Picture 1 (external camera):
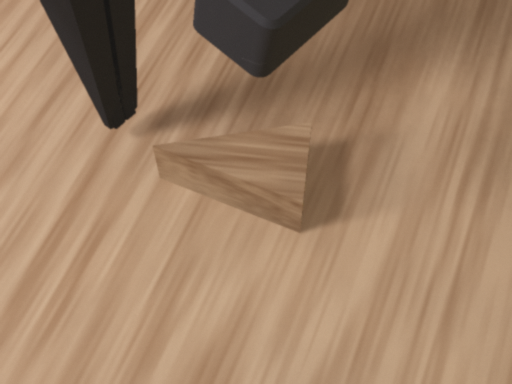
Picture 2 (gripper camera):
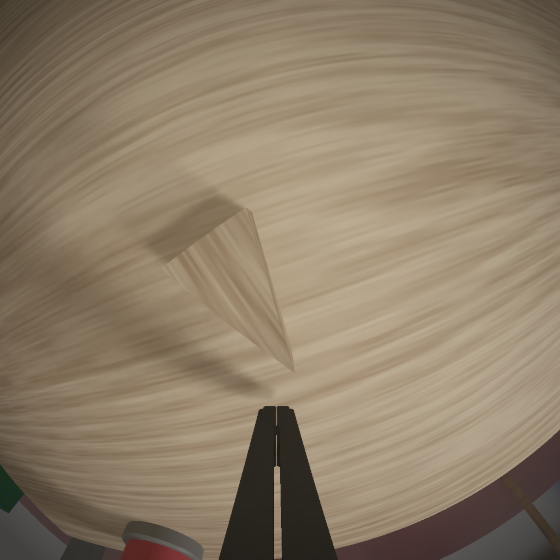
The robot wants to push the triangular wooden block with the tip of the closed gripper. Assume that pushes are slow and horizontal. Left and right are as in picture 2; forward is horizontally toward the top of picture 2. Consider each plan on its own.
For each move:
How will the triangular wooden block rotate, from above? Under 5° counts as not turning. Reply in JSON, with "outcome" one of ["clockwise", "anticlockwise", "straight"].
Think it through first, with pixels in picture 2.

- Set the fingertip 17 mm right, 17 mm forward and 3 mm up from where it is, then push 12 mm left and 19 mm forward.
Center of mass: (237, 280)
Path: (311, 386) to (287, 352)
The line of the push goes through the center of mass.
That leaves almost no lever to turn it.
Answer: {"outcome": "straight"}

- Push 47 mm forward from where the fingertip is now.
Center of mass: (237, 280)
Path: (276, 410) to (275, 329)
Looking along the push, its line passes 17 mm right of the center of mass.
Pushing on the right turns it counterclockwise.
Answer: {"outcome": "anticlockwise"}

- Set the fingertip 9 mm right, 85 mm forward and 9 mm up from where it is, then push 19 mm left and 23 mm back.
Center of mass: (237, 280)
Path: (297, 244) to (251, 299)
Looking along the push, its line passes 9 mm left of the center of mass.
Pushing on the left turns it clockwise.
Answer: {"outcome": "clockwise"}
